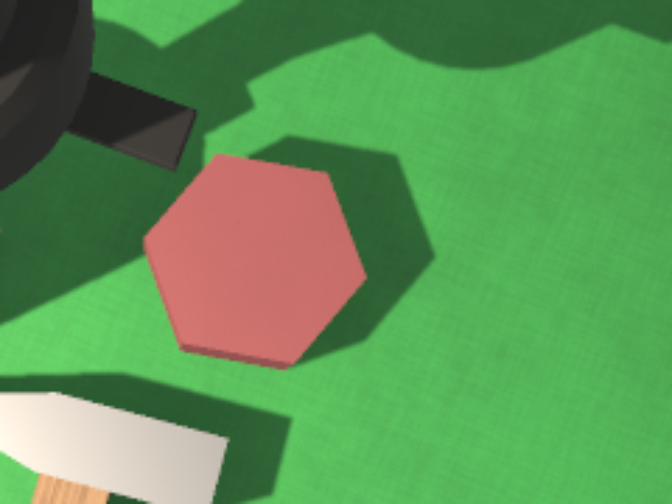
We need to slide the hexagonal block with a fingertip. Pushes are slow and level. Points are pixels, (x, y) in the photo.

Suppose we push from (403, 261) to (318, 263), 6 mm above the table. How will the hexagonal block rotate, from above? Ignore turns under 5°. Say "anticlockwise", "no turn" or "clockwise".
no turn
